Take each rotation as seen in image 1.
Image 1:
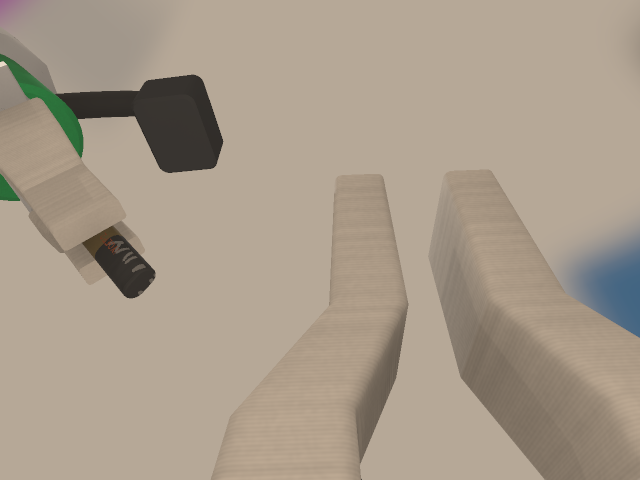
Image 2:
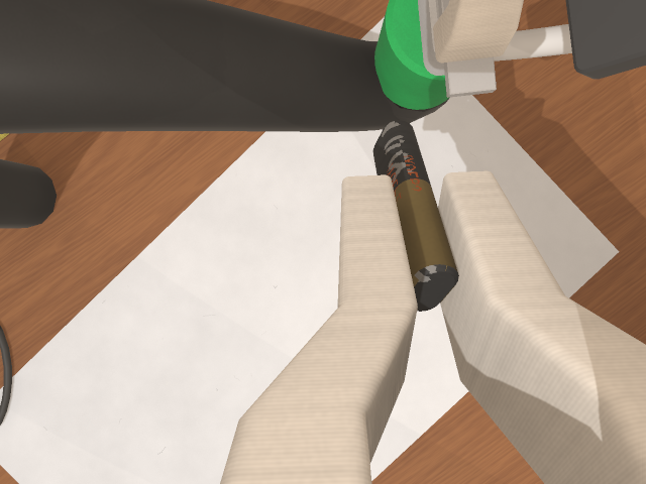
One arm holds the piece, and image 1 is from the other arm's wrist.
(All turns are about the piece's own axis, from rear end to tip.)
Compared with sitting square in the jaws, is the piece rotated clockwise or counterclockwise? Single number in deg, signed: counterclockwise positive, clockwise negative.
22
